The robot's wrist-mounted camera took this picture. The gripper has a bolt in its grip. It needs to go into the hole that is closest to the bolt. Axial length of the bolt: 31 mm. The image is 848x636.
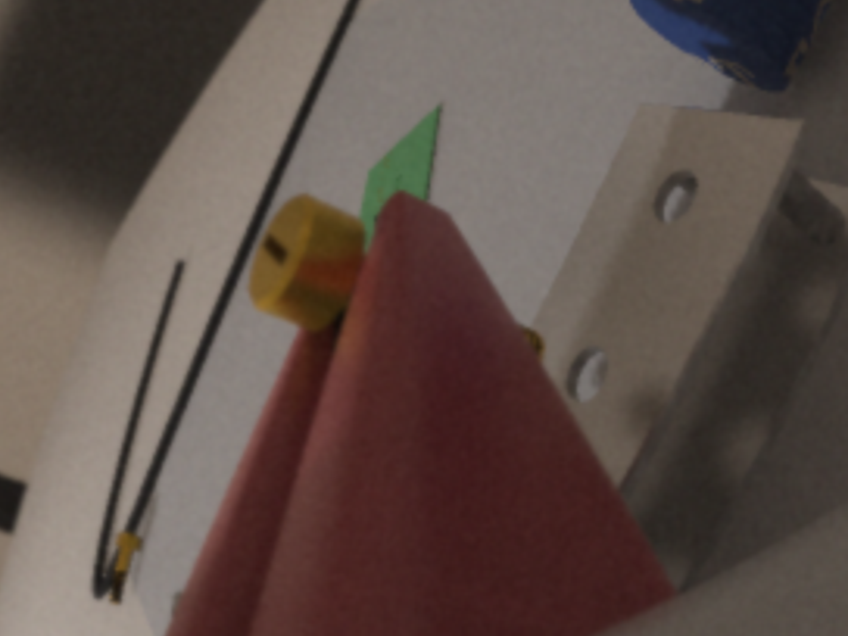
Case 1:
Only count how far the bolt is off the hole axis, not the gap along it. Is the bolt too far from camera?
No
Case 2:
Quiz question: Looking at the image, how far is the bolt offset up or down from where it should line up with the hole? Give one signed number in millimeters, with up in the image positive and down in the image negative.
-1 mm
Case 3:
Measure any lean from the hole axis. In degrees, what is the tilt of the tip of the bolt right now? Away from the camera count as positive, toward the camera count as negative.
+4°
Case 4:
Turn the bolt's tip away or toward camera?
toward
